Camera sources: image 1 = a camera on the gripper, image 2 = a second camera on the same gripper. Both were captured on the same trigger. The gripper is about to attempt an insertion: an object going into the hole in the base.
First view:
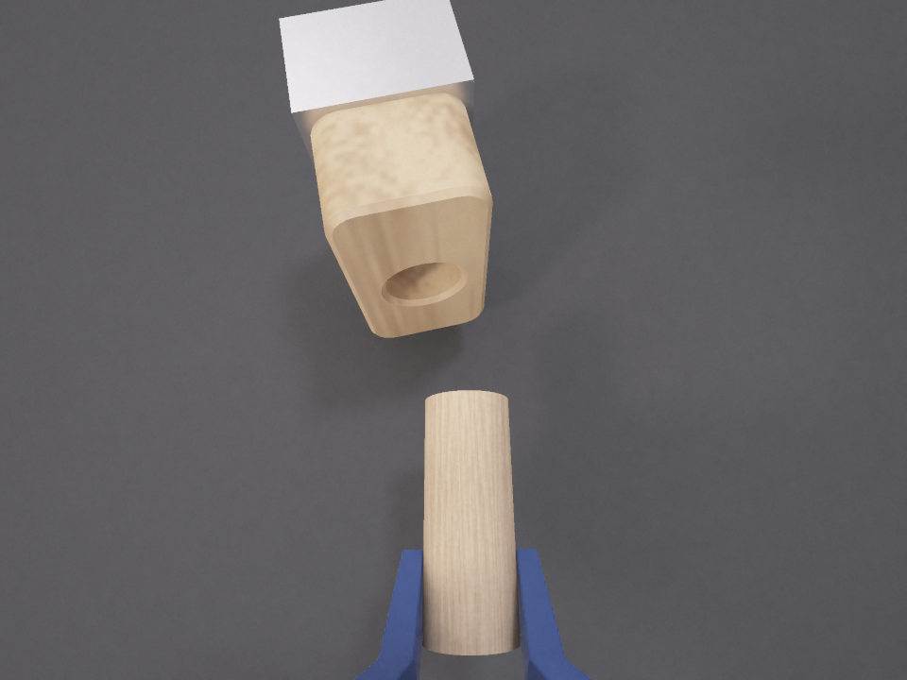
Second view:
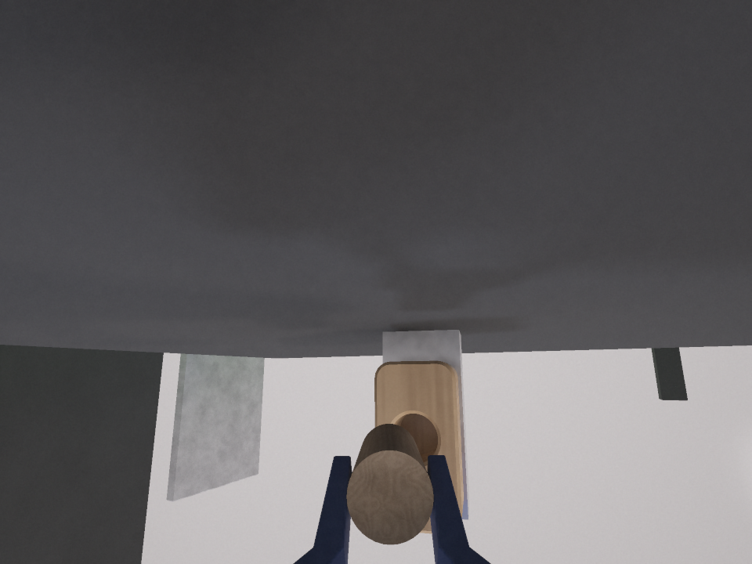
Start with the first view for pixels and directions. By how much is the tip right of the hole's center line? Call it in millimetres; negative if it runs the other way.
4
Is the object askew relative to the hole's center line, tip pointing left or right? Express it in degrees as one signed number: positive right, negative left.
12
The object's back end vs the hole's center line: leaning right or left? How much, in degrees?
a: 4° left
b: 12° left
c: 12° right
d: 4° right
b
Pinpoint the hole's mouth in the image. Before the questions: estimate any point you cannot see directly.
(424, 286)
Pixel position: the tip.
(466, 401)
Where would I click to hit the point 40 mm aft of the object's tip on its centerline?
(470, 592)
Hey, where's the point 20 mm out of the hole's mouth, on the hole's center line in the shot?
(440, 358)
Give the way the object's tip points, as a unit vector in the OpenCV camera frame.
[-0.01, -0.93, 0.36]
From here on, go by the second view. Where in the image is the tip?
(389, 453)
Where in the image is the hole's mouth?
(413, 438)
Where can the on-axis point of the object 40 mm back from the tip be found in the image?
(389, 485)
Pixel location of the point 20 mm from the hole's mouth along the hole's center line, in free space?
(405, 447)
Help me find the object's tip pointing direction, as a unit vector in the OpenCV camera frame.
[0.03, 0.21, 0.98]
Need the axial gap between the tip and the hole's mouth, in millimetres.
32 mm
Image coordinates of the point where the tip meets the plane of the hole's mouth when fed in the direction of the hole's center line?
(404, 439)
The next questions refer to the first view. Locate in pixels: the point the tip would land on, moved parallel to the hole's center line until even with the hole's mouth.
(439, 282)
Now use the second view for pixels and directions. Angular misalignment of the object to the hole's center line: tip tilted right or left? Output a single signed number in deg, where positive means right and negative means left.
-12
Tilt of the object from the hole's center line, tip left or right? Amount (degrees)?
Left, 12°
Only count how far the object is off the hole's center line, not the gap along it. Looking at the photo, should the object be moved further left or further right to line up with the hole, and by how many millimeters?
Further right, 4 mm
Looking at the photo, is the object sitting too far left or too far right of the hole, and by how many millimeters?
Too far left, 4 mm
